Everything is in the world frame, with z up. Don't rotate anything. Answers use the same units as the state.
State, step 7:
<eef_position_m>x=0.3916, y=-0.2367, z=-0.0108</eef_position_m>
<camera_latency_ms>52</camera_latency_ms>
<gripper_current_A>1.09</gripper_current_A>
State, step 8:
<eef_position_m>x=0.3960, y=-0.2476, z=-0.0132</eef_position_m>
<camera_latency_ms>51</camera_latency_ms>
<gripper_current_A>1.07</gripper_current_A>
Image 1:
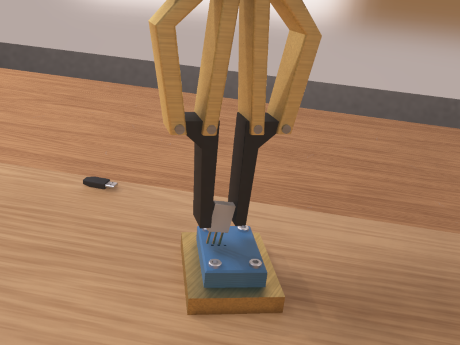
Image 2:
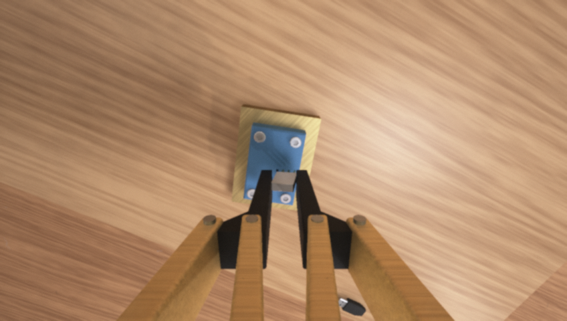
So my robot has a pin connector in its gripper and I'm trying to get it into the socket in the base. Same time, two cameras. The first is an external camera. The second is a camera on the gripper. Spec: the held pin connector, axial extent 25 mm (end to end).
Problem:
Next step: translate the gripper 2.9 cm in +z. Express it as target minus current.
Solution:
x=0.0000, y=0.0000, z=0.0290
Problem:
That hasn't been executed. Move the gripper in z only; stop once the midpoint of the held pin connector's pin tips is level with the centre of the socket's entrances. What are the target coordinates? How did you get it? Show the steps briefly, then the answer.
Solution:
Now at x=0.3960, y=-0.2476, z=-0.0132
Move by x=0.0000, y=0.0000, z=-0.0020
x: 0.3960 + 0.0000 = 0.3960
y: -0.2476 + 0.0000 = -0.2476
z: -0.0132 - 0.0020 = -0.0152
=> x=0.3960, y=-0.2476, z=-0.0152
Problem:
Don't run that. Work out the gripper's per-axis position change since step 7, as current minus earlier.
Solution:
x=0.0044, y=-0.0109, z=-0.0024
